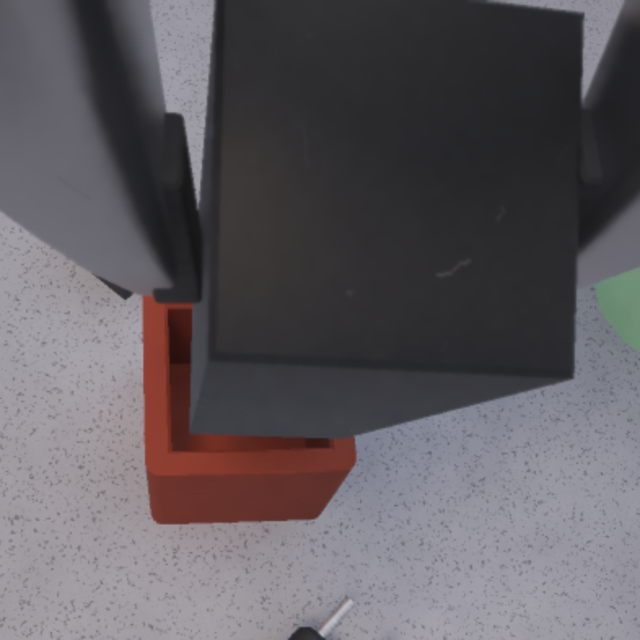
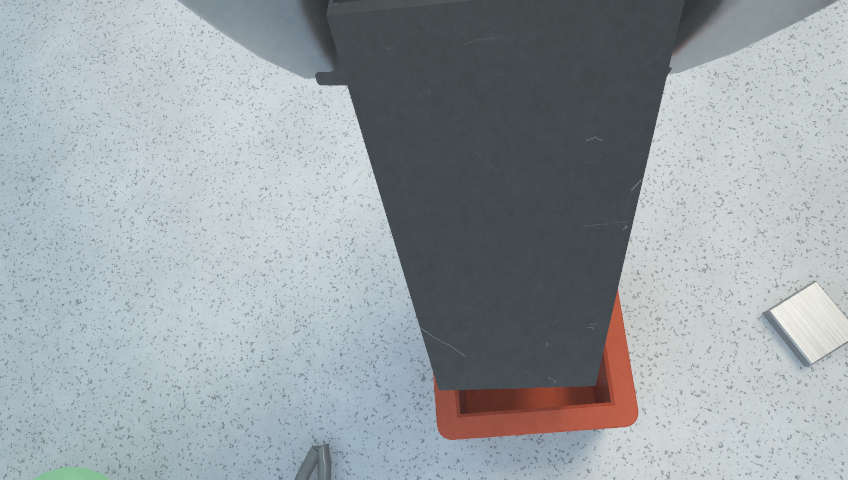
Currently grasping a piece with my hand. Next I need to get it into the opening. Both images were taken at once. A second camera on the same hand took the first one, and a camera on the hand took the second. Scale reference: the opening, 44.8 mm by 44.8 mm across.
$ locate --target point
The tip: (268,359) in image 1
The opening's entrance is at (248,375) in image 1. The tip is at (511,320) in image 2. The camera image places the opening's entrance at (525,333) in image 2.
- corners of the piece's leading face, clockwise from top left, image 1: (196,280), (342,290), (339,435), (192,430)
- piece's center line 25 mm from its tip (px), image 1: (282,341)
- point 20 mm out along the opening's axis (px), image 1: (255,341)
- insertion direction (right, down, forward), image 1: [-0.14, 0.31, 0.94]
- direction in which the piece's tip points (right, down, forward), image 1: [-0.14, -0.01, 0.99]
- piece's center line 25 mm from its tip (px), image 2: (509,274)
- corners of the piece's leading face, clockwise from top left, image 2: (443,266), (573,259), (591,384), (442,388)
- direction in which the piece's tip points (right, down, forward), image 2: [0.13, 0.57, 0.81]
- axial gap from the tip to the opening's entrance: 13.7 mm
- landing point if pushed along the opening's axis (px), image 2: (511,328)
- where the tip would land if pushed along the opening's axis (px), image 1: (263,381)
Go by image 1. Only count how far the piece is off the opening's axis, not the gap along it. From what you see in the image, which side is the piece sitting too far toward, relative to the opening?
The right
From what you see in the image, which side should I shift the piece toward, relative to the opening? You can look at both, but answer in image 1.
The left
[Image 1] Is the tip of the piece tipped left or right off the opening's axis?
left
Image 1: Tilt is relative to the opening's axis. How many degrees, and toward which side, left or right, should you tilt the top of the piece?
4.1 degrees, left
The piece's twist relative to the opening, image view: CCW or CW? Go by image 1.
CW
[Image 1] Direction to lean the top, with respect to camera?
Away from the camera.
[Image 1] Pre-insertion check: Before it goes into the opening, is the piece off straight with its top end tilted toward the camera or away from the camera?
Its top end is tilted 17.9° toward the camera.
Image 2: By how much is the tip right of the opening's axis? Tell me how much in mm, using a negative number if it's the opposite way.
-4.4
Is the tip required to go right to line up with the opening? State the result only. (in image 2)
yes
